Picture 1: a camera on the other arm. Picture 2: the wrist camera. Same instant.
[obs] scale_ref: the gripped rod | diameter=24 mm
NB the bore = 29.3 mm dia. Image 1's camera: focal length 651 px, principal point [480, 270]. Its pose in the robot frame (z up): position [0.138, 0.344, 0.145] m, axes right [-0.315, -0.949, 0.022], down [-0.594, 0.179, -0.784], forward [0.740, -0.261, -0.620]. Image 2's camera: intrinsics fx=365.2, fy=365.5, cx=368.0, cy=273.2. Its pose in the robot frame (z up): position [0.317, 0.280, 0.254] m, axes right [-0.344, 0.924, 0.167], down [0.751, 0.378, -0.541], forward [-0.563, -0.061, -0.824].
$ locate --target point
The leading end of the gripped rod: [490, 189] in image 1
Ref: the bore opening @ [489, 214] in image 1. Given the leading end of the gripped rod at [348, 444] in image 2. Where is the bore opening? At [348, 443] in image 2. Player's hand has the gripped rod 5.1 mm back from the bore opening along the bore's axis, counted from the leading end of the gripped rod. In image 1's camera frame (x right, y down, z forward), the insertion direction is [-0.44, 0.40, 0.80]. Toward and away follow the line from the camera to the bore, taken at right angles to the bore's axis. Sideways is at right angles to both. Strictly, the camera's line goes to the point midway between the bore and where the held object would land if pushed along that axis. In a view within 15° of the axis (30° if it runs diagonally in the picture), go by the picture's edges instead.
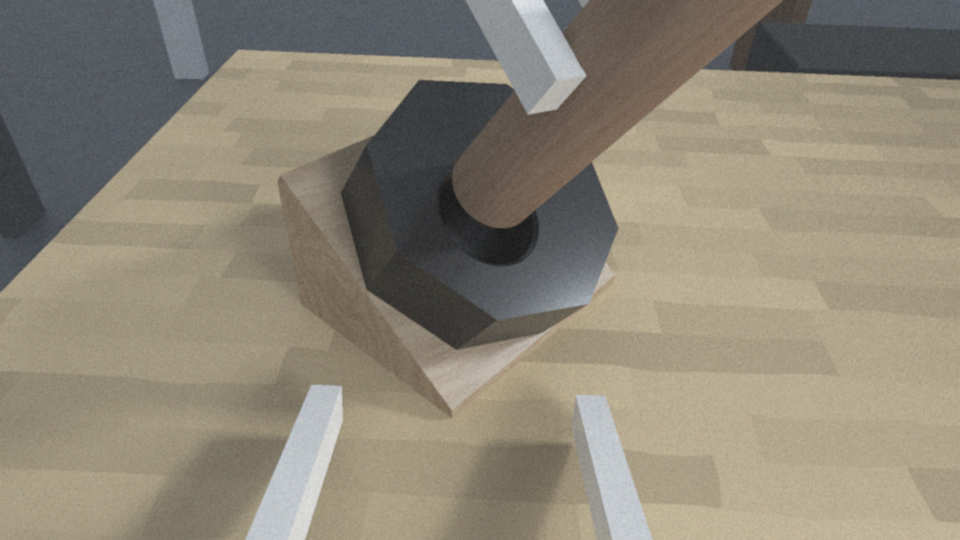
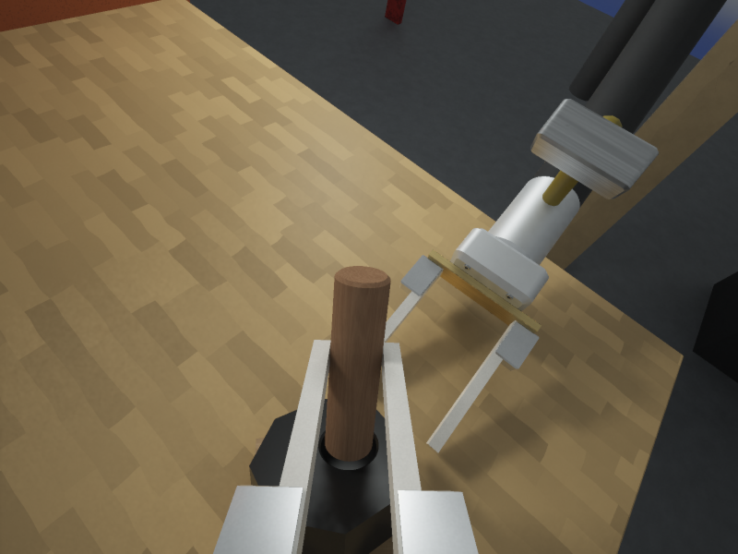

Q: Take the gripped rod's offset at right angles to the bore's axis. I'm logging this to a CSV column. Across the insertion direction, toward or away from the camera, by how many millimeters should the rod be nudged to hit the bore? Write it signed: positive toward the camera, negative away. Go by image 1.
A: 2
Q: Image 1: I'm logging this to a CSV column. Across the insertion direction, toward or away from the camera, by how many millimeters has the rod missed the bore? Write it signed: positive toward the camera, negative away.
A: -2
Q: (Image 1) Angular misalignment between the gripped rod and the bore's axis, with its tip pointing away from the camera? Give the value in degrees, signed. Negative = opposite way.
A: 3
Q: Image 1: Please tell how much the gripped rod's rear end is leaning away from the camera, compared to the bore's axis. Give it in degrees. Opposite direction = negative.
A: -3
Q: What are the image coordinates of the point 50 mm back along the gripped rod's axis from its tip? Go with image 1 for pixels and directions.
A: [597, 81]
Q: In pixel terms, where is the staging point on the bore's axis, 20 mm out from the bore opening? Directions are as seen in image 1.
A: [525, 176]
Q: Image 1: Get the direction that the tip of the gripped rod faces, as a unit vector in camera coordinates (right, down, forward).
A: [-0.43, 0.35, 0.83]
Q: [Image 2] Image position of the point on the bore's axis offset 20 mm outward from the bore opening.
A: [349, 414]
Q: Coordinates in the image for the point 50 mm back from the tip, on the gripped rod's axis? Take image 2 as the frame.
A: [355, 359]
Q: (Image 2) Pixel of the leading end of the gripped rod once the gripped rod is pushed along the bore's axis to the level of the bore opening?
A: [348, 451]
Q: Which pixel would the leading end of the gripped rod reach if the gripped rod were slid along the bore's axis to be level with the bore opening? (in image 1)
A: [482, 199]
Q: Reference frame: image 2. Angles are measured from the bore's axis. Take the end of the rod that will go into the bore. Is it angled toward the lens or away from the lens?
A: Toward the lens
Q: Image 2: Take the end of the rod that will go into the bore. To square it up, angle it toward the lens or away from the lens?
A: Away from the lens
